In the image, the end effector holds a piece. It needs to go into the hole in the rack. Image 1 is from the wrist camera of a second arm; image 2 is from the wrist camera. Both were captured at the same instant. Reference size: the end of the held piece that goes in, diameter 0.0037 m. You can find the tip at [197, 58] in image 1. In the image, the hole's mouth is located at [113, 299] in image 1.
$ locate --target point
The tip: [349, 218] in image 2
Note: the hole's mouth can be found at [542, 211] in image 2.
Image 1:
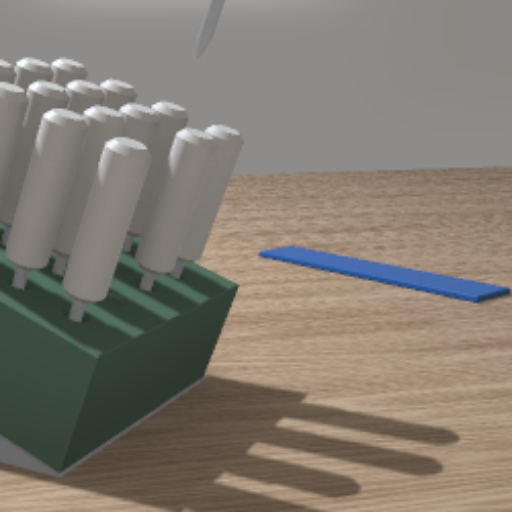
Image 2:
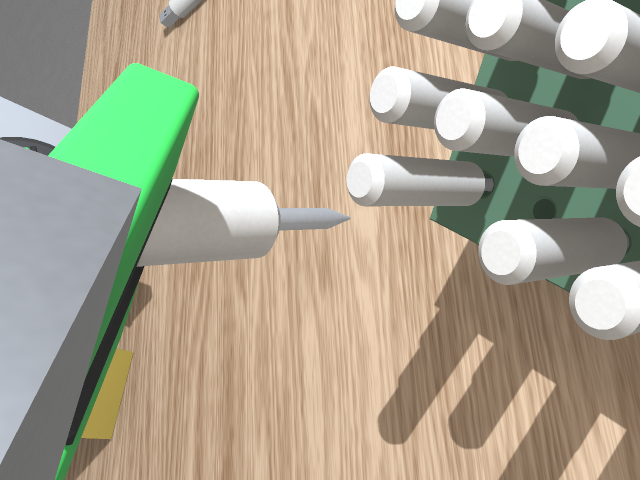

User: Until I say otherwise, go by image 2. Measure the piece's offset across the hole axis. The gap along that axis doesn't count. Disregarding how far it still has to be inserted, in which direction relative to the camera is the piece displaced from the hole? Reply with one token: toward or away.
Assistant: toward
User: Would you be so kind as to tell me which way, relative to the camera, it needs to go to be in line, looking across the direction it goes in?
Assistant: Away from the camera
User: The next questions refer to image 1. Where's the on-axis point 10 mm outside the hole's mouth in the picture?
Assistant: [123, 268]
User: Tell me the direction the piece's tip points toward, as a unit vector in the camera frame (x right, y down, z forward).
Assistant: [-0.29, 0.88, 0.37]
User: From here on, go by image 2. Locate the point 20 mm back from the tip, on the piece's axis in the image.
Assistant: [261, 219]
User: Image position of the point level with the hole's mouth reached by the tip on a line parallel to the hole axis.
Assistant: [546, 214]
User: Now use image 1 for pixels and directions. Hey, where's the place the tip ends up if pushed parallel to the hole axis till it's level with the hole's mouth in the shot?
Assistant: [116, 298]
